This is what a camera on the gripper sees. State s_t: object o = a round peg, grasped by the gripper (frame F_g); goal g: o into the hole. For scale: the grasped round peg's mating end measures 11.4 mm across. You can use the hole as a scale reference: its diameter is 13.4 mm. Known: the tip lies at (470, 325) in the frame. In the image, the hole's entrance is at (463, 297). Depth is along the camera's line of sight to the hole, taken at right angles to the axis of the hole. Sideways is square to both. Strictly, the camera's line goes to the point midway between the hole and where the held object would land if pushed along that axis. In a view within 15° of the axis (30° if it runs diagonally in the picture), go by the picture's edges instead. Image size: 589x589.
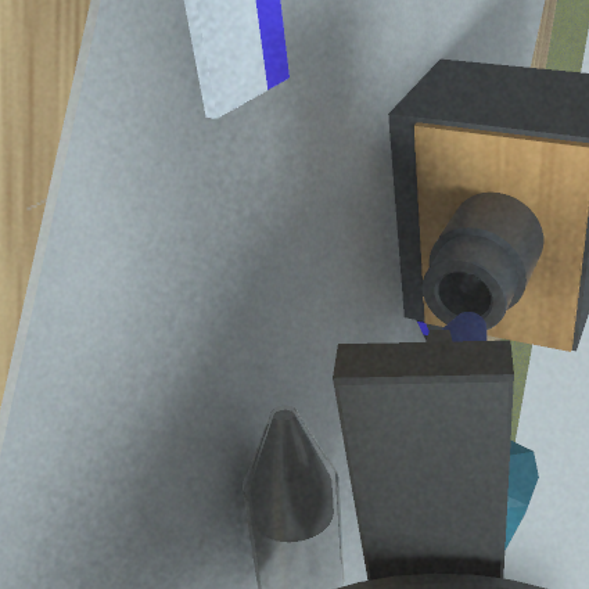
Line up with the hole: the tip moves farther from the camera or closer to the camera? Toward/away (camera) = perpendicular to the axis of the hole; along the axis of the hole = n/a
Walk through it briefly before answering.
Tip at (470, 325), hole at (463, 297)
Gap along the axis ≈ 9.6 mm
Pushed straight in, it lands at (483, 301)
Its miss has a component of 5.9 px closer to the camera
Scale that way ≈ 3.23 px/mm
Offset = 5.9 / 3.23 = 1.8 mm
Answer: farther
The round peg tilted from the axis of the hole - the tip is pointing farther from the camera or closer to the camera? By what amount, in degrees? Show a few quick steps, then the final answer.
If it were straight, the round peg would be seen about 42° from end-on
It's seen about 41° from end-on
Its tail end leans 42 - 41 = 1° closer to the camera, so its tip points farther from the camera
Answer: 1 deg farther
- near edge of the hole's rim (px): (473, 277)
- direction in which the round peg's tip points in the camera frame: [0.30, -0.66, 0.69]
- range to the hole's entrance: 18.1 cm
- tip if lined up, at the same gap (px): (450, 320)
